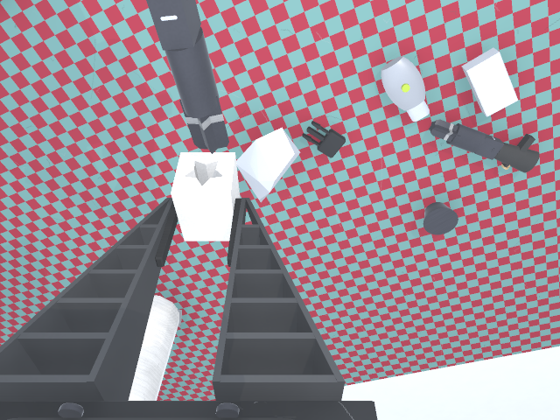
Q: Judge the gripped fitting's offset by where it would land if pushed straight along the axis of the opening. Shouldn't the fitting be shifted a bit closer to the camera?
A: Yes

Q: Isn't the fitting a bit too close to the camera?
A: No

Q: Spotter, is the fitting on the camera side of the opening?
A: No

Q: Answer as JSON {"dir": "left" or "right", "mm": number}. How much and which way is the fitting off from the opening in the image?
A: {"dir": "right", "mm": 5.1}

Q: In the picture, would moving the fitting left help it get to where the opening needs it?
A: Yes

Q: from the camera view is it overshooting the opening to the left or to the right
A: to the right

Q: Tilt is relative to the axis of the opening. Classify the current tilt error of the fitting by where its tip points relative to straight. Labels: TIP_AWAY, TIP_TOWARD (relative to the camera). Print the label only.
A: TIP_TOWARD

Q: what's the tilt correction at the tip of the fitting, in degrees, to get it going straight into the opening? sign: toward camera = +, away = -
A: -2°

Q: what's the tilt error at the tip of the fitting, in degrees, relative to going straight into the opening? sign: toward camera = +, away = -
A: +2°

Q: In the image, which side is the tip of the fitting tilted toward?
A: Right

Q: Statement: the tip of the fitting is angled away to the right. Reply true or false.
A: true

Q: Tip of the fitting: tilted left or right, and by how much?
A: Right by 6°
